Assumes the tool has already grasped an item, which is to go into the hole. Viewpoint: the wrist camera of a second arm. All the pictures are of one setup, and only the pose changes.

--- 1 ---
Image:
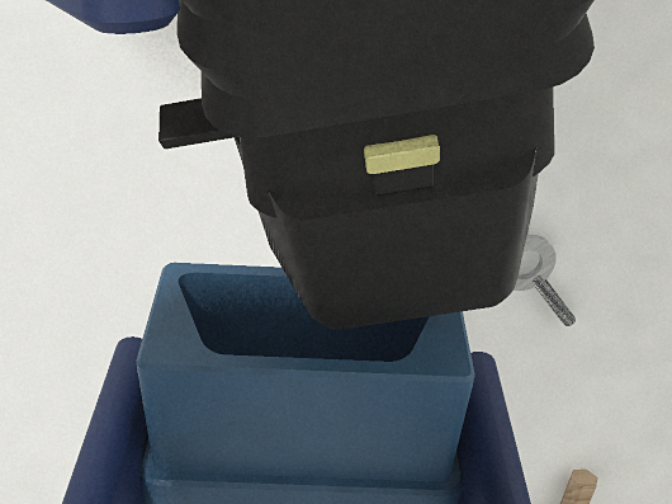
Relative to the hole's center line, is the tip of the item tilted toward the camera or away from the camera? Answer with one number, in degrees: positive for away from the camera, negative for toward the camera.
19.5
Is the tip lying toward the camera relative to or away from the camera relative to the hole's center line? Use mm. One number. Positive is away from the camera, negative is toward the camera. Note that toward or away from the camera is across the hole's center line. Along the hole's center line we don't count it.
4.3
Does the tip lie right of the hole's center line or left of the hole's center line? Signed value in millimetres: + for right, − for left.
9.1
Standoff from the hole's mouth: 3.5 mm

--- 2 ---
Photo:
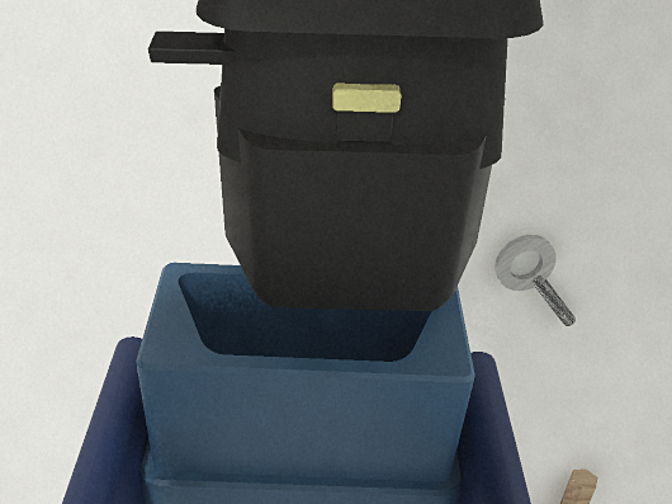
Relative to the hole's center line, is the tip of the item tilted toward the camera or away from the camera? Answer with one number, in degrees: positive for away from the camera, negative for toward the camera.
1.0
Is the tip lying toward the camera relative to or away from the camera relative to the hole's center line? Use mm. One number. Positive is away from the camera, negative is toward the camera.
5.7
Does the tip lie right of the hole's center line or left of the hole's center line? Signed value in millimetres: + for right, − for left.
4.0
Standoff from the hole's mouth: 1.3 mm
